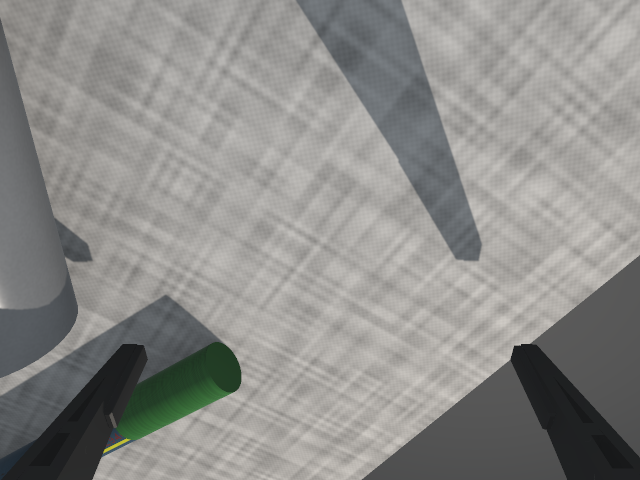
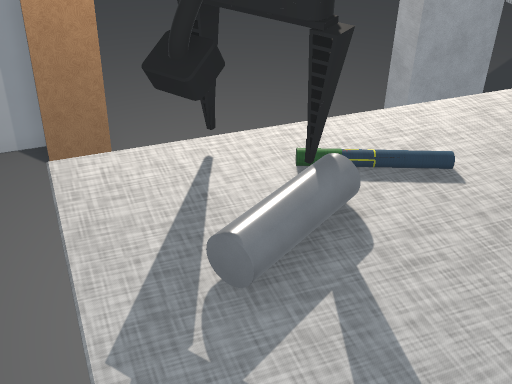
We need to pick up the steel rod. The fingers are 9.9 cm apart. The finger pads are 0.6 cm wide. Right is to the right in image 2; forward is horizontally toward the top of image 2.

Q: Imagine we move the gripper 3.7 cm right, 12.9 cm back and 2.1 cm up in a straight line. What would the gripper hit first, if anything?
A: The steel rod
